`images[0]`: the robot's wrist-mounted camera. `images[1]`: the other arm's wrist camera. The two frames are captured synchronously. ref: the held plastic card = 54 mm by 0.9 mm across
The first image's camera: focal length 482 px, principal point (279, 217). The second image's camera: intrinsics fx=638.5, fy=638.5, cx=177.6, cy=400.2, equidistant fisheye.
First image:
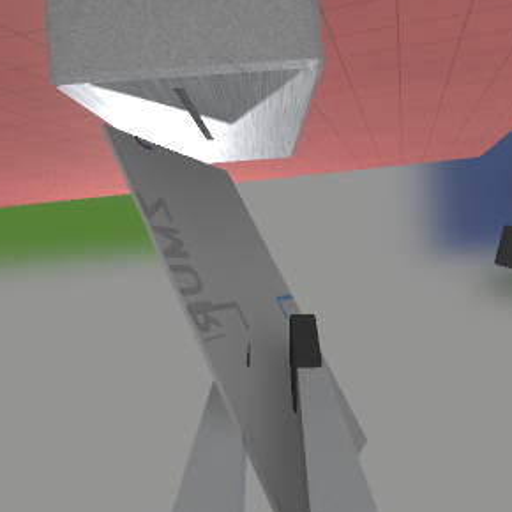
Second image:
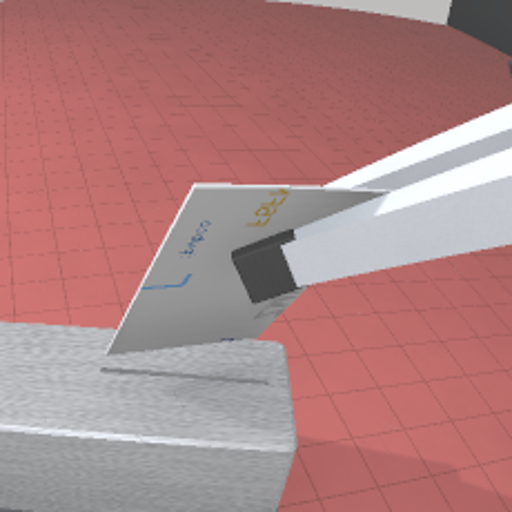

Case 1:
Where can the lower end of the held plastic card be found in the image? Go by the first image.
(176, 152)
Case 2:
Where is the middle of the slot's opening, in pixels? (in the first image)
(198, 119)
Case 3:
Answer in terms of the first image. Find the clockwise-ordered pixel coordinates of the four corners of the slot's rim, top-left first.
(172, 88), (183, 88), (214, 139), (207, 140)
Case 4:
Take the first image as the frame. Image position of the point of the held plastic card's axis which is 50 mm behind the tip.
(263, 329)
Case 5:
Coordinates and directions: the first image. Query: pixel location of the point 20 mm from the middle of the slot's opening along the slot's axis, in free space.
(203, 197)
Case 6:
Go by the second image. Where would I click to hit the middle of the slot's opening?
(184, 375)
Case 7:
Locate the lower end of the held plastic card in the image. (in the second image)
(184, 345)
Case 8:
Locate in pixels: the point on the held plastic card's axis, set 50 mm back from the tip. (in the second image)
(243, 268)
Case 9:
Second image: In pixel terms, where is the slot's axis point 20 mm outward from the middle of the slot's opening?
(189, 328)
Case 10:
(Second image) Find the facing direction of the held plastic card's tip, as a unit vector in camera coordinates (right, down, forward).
[-0.30, 0.33, 0.89]
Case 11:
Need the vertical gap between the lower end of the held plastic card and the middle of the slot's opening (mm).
7.8 mm
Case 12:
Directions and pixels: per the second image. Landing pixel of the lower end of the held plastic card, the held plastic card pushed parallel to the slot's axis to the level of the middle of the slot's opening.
(182, 362)
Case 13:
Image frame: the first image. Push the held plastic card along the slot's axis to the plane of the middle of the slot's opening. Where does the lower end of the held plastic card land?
(174, 122)
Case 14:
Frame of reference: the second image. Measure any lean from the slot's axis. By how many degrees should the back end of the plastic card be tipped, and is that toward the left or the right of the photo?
16°, toward the left.
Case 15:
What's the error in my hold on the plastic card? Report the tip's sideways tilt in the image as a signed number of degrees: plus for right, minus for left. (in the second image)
-16°
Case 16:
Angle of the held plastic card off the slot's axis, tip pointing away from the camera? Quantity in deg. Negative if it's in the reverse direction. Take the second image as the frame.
23
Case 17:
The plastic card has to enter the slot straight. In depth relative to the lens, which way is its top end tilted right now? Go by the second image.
Toward the lens
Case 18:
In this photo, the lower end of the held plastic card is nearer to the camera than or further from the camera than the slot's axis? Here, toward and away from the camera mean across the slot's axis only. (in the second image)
Further
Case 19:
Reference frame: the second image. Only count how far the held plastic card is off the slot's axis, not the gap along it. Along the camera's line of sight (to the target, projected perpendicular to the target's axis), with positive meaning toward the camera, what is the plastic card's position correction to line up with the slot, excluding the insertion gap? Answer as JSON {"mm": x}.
{"mm": 6.3}
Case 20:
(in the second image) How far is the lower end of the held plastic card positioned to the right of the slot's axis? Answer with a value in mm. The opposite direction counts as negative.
-1.0
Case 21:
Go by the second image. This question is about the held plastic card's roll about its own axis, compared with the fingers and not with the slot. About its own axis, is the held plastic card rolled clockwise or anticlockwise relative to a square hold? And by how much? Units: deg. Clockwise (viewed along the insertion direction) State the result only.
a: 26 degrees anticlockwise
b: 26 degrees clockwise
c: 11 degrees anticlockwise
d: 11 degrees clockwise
a
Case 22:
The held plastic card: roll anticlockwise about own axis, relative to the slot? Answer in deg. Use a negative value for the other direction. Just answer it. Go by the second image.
22
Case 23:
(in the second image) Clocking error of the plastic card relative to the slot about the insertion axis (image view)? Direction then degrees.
CCW 22 deg
